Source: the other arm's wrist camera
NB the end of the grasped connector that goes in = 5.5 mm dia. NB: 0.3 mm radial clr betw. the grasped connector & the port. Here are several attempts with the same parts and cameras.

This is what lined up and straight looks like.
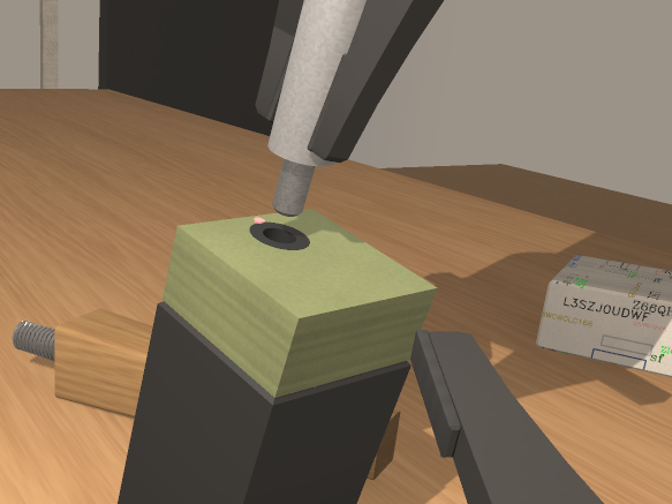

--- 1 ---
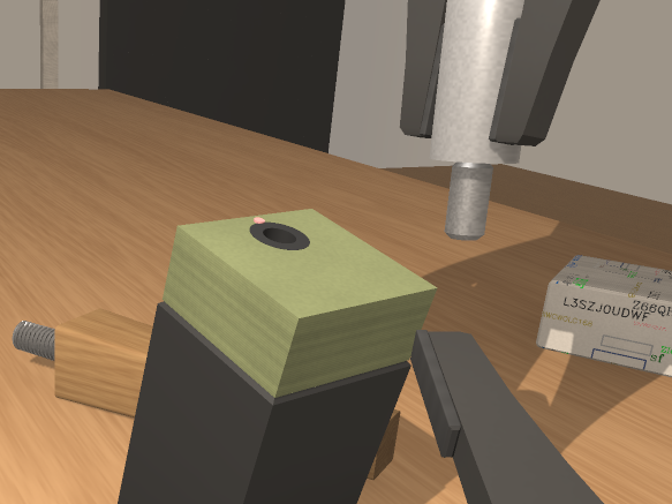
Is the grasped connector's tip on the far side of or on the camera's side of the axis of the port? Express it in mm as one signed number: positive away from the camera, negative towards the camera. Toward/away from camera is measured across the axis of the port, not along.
-20.6
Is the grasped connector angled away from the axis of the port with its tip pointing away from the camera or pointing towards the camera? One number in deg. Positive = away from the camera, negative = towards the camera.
-13
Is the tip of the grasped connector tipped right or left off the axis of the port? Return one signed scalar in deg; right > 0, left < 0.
+13
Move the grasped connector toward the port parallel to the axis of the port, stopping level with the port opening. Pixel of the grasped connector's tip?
(425, 334)

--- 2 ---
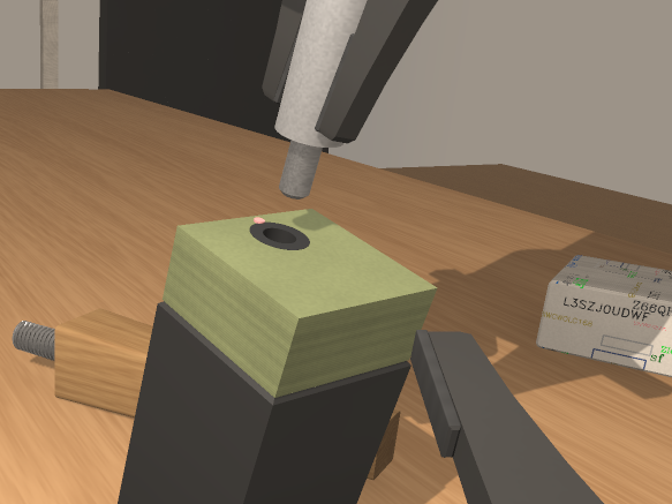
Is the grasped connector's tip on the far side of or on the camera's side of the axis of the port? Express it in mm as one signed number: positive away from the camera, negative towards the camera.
+1.5
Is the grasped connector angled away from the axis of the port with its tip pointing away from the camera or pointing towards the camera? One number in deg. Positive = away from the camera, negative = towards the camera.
0
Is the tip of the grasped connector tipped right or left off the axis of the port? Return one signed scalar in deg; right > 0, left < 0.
0
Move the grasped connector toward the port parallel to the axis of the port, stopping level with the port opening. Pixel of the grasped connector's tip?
(282, 233)

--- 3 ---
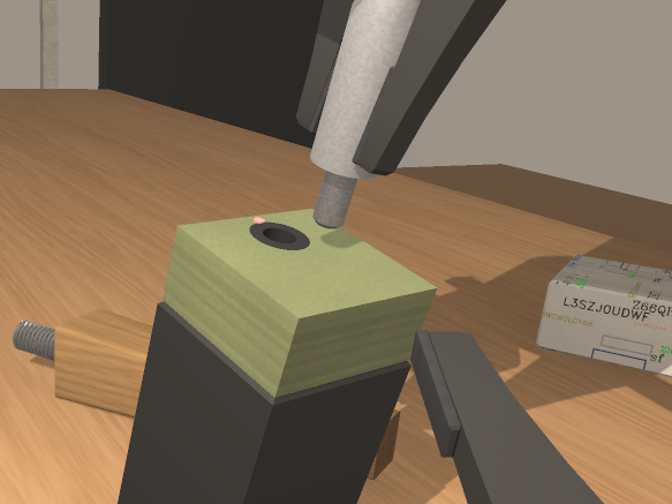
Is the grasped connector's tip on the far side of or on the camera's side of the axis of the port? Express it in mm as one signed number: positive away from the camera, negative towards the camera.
-0.4
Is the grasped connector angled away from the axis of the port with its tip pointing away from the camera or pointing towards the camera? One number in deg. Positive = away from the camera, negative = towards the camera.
0
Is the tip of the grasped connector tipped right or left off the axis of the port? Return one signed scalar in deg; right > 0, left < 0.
0
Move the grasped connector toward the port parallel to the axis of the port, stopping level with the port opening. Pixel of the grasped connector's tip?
(319, 247)

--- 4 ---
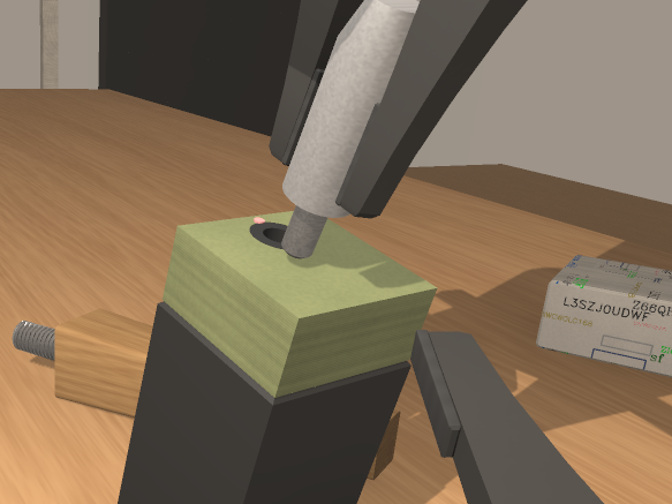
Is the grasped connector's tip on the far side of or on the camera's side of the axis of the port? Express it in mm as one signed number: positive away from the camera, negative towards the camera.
-10.0
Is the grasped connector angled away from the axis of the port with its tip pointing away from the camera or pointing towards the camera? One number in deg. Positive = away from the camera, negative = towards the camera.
+8
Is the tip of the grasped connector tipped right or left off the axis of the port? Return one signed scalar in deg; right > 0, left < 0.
-5
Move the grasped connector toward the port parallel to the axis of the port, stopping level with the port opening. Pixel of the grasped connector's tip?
(292, 263)

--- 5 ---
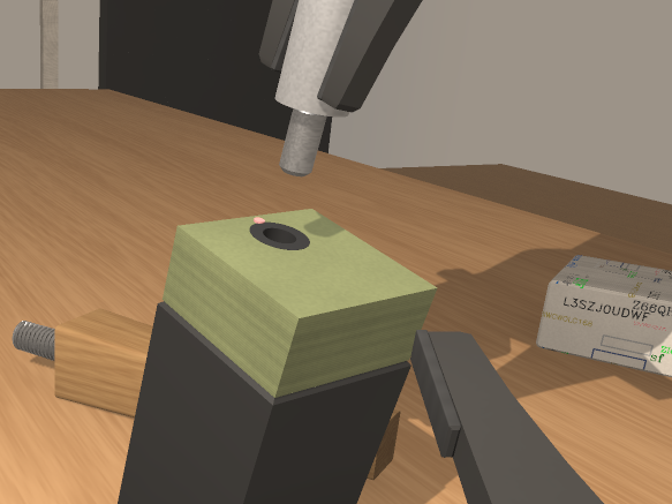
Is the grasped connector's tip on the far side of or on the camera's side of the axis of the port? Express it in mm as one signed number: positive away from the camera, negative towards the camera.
-5.9
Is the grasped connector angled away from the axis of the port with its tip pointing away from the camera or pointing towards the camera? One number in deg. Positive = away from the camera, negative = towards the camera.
-5
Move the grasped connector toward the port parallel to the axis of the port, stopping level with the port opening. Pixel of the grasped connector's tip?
(273, 248)

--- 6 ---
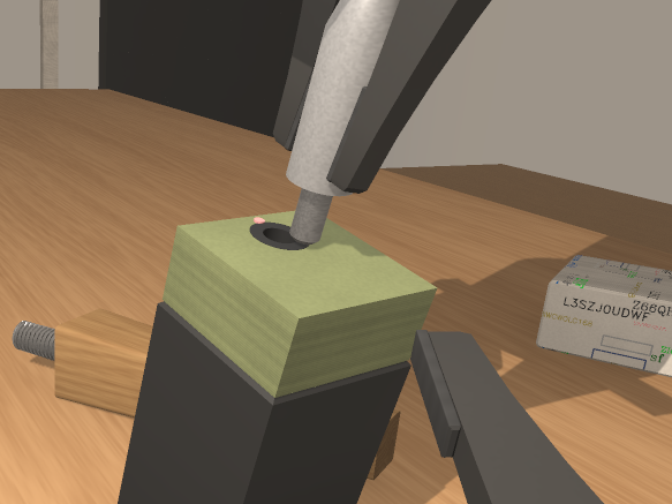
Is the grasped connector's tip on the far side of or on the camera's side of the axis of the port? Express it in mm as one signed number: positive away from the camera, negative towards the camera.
-1.3
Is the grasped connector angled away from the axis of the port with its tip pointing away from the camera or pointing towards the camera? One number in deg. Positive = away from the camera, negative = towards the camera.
0
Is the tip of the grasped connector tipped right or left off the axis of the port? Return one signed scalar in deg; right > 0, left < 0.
0
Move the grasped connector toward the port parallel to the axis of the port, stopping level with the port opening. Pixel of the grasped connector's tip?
(302, 244)

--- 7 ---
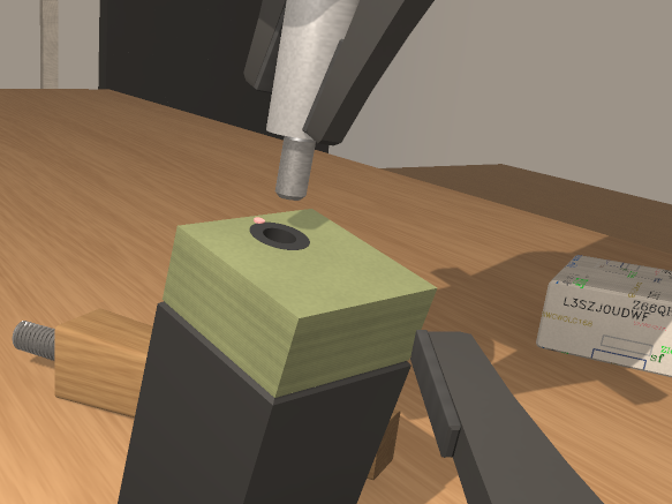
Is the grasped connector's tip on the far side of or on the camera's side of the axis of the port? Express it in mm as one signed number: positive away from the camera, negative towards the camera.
+1.5
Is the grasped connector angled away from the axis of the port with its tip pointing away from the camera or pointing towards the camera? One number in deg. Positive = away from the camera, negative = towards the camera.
-10
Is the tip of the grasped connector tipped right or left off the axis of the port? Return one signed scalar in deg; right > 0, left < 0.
+5
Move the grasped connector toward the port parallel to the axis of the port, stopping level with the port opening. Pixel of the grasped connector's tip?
(280, 232)
